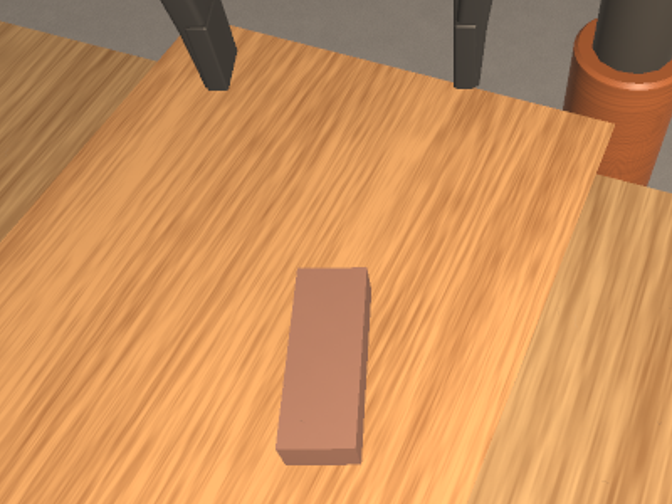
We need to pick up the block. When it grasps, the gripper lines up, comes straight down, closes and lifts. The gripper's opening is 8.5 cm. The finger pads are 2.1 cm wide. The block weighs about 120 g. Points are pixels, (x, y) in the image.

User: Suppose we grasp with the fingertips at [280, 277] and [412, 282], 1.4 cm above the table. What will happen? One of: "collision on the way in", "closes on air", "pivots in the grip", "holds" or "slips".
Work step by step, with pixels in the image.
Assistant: Way in: clear.
The fingers overlap it by 1.1 cm from their tips.
Width at the pads: 4.3 cm
Once gripped, the pads press on it head-on.
Weight: about 120 g
Center of mass: [327, 362], 5.7 cm horizontally from the middle of where it's gripped
The pads can hold that.
Answer: holds
